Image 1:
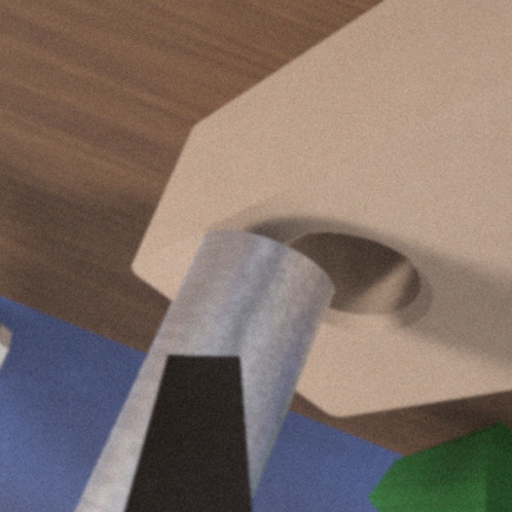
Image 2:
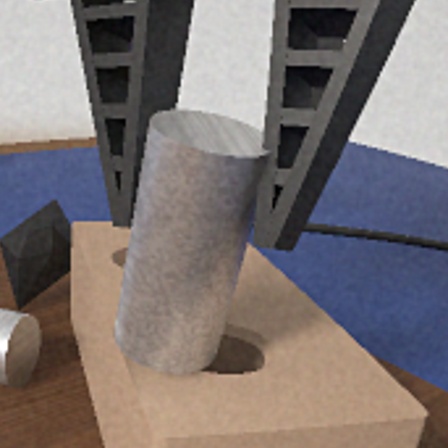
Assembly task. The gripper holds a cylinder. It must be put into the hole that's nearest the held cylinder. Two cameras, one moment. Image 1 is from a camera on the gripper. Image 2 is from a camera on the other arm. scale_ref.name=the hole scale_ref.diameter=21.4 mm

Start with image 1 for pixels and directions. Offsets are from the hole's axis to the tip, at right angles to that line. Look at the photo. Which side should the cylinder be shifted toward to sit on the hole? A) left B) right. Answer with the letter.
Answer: B
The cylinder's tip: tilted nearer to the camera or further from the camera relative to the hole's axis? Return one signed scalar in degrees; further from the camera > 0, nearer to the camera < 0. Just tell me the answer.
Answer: -12
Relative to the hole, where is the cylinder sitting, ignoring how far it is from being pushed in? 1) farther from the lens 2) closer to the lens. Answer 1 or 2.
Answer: 2
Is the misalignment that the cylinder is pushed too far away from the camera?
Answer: No
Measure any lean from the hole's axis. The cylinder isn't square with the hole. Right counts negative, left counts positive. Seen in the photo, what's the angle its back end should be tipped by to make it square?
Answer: -5°
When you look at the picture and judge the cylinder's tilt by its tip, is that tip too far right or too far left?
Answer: The tip is too far right.
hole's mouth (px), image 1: (347, 285)
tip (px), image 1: (266, 267)
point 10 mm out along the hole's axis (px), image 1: (332, 340)
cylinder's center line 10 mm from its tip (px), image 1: (240, 326)
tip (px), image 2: (166, 338)
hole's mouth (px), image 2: (217, 345)
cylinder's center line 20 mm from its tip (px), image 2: (185, 252)
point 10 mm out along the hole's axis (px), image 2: (222, 302)
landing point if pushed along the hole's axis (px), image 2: (164, 356)
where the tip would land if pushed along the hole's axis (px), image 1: (273, 247)
